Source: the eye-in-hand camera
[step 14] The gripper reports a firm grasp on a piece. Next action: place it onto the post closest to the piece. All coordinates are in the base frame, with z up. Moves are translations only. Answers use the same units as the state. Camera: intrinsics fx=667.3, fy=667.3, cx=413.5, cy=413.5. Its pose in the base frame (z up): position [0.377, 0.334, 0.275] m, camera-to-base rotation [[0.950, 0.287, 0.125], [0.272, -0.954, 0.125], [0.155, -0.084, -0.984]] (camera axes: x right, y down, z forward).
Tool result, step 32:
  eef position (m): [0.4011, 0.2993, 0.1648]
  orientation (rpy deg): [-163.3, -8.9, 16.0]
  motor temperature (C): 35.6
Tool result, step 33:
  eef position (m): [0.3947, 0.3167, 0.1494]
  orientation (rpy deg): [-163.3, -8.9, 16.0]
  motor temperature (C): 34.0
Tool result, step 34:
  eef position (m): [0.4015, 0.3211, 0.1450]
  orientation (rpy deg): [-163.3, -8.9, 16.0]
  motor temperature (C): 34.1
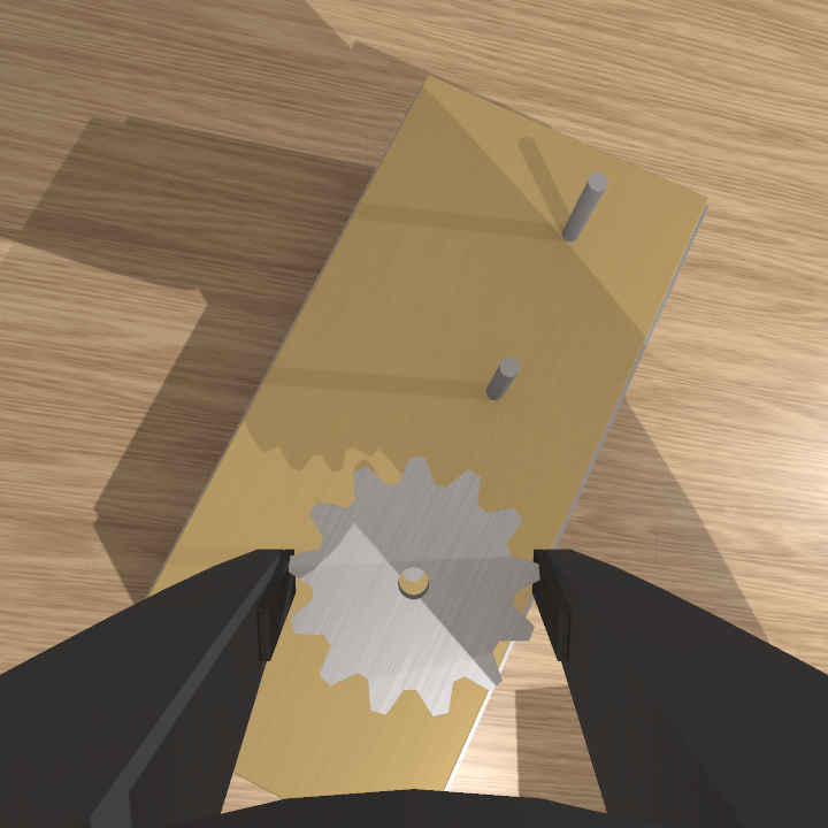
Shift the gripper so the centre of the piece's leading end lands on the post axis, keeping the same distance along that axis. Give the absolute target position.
[0.4013, 0.3210, 0.1450]

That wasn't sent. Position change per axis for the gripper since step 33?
[0.0068, 0.0044, -0.0044]
